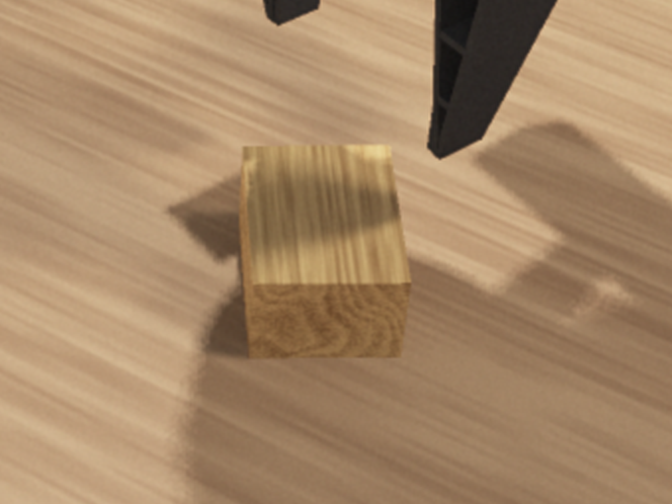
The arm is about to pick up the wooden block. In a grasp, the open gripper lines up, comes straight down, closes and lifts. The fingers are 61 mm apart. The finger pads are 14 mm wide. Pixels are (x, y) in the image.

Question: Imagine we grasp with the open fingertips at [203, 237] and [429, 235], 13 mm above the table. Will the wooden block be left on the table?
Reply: No
